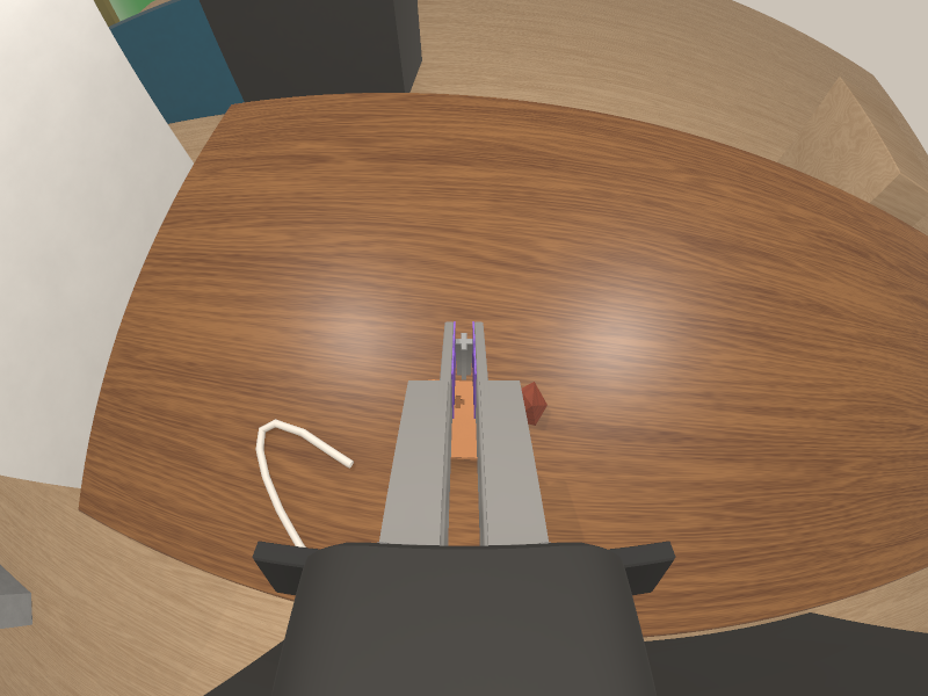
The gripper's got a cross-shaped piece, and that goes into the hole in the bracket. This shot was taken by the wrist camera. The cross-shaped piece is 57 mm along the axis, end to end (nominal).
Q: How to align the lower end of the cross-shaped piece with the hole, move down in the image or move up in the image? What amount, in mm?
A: Down, 5 mm
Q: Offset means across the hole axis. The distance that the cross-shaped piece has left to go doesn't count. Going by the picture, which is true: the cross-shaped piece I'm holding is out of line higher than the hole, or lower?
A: higher
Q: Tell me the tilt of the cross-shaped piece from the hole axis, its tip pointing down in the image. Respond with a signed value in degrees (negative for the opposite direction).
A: -2
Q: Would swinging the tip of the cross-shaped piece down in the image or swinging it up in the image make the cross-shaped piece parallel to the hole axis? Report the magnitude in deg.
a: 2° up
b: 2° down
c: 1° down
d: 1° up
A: b
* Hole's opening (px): (457, 401)
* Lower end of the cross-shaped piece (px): (464, 373)
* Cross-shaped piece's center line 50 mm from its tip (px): (463, 345)
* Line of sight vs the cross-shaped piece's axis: 14°
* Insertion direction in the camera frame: [0.00, 0.34, 0.94]
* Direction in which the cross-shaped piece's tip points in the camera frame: [0.00, 0.31, 0.95]
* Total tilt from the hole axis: 2°
